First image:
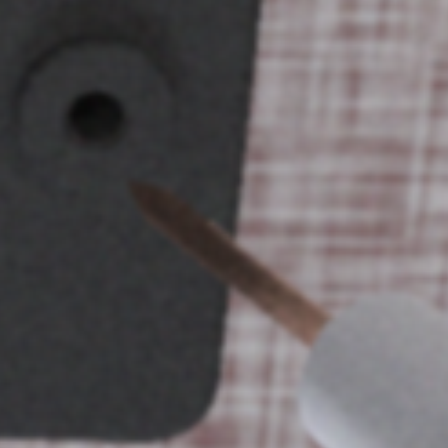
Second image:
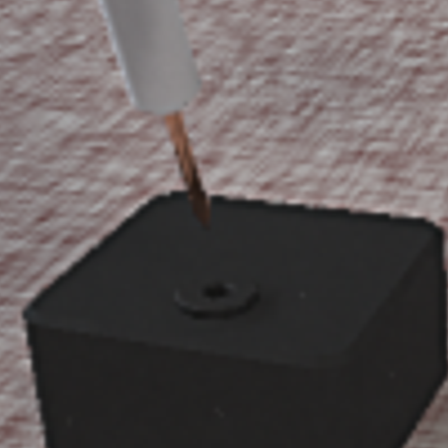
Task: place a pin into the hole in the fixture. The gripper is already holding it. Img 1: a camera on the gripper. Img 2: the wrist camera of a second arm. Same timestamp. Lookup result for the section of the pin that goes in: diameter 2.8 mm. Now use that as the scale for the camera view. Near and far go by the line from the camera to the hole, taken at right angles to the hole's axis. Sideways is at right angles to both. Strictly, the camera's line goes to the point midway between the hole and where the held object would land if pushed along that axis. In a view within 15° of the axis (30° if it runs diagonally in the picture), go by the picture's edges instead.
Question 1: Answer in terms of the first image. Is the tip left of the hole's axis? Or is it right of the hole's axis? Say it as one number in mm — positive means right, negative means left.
+0.2
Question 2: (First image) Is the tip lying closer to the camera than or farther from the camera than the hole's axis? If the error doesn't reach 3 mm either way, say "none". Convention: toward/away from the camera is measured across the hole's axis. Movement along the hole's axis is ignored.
none
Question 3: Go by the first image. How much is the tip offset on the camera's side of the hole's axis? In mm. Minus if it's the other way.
-0.5
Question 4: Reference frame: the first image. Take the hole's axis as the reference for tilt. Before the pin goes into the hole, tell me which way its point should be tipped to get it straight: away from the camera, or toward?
Away
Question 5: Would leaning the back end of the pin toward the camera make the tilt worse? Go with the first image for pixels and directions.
No
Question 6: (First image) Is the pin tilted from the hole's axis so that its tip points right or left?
left
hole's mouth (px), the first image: (97, 118)
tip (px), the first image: (128, 182)
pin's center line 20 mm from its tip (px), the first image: (283, 302)
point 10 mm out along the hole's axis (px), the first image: (120, 169)
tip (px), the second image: (207, 228)
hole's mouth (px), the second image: (216, 290)
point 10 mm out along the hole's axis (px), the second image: (211, 236)
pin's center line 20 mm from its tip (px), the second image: (179, 136)
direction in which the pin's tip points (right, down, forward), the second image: [0.16, 0.74, 0.65]
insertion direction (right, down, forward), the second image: [0.06, 0.92, 0.39]
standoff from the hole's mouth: 11.4 mm
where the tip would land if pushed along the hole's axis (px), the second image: (213, 290)
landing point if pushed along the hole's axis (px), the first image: (101, 123)
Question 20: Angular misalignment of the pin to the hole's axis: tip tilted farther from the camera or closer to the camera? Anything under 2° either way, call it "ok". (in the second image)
farther
